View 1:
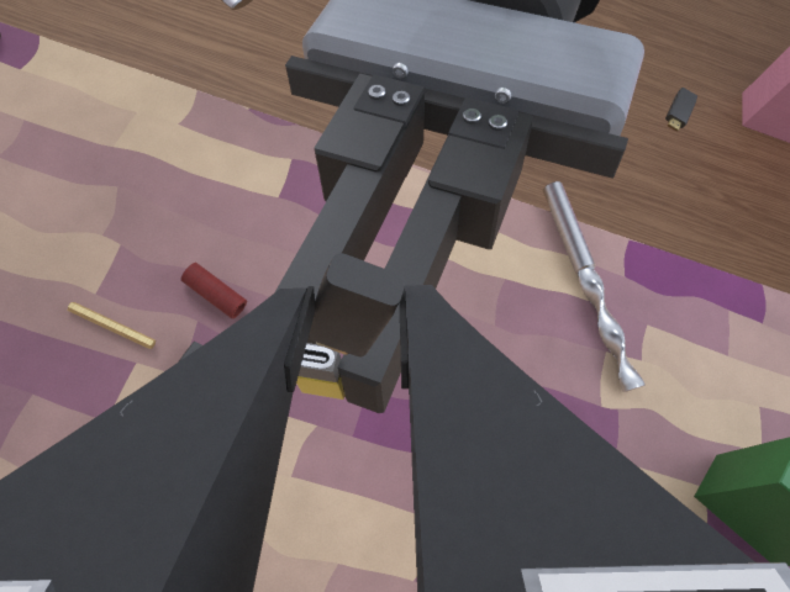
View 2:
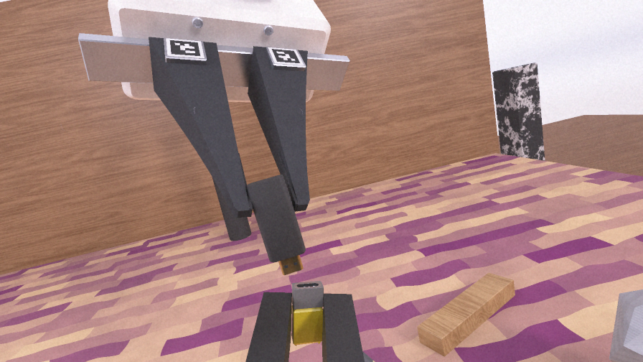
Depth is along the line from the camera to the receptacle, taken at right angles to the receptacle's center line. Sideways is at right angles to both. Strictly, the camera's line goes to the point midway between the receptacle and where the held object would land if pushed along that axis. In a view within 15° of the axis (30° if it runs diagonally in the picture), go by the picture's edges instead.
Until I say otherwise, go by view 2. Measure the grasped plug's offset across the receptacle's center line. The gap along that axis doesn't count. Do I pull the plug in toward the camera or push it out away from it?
Push it out away from the camera, 2.0 mm.
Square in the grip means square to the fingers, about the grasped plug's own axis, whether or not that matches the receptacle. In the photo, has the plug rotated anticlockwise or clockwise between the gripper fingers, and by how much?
It has rotated 17° clockwise between the fingers.
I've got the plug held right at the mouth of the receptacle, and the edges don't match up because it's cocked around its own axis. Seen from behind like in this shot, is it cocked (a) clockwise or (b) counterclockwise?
a
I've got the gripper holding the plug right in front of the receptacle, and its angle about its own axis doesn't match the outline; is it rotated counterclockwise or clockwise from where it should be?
It's rotated 5° clockwise from where it should be.
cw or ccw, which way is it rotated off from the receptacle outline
cw
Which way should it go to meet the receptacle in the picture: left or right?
Right
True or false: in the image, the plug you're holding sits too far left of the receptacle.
True
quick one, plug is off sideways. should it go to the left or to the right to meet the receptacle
to the right
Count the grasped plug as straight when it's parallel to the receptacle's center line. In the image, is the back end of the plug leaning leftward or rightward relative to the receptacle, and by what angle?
Leftward, 16°
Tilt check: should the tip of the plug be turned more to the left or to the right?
left
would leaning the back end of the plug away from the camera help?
yes
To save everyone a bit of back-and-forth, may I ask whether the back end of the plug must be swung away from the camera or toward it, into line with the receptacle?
Away
